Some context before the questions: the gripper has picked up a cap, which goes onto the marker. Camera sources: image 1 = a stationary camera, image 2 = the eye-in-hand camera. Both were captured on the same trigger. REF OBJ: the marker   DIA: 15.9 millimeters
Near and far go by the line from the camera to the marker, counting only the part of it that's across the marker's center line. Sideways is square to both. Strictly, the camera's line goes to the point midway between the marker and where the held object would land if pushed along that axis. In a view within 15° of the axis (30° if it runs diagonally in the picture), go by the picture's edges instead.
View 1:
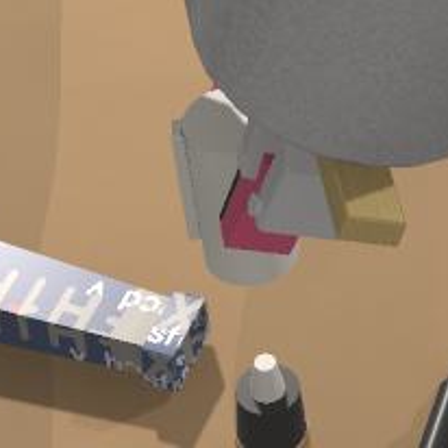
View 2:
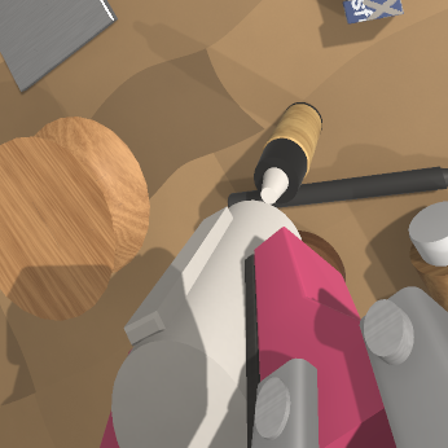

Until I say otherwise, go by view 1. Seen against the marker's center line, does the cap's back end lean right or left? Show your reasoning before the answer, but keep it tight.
Leading end at (252, 252)
30 mm back along its center line: (236, 149)
If it were straight, that would be at (242, 153)
The difference has a component of 6.0 px left
At about 4.9 px/mm, that's 6.0 / 4.9 = 1.2 mm
Its back end leans asin(1.2 / 30) = 2° that way, so its leading end points right
Answer: Left
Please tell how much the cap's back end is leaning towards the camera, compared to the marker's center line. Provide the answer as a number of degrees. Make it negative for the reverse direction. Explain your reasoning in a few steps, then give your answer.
If it were straight, the cap would be seen about 42° from end-on
It's seen about 45° from end-on
Its back end leans 45 - 42 = 3° away from the camera, so its leading end points towards the camera
Answer: -3
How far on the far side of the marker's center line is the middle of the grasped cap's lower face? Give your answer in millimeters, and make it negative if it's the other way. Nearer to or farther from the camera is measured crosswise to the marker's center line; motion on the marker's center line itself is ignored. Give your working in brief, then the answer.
View 1: leading end at (252, 252), marker at (265, 362)
View 2: leading end at (258, 248), marker at (268, 195)
Let g be the gap along the axis, d the offset away from view 1's camera, and s the offset to the right in view 1
s ≈ -0.4 mm
In view 1 it looks 23.2 mm out along the axis: 0.64 g + 0.77 d = 23.2
In view 2 it looks 10.1 mm out along the axis: 0.52 g - 0.76 d + 0.39 s = 10.1
Solving: g = 28.8 mm, d = 6.2 mm
Answer: +6.2
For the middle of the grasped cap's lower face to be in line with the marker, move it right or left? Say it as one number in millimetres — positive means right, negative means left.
+0.4
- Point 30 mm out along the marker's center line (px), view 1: (256, 270)
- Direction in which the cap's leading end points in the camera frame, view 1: [0.06, 0.79, 0.61]
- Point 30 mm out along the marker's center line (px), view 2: (236, 267)
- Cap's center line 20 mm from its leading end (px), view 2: (228, 317)
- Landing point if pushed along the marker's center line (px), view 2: (284, 183)
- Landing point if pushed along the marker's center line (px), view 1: (260, 340)
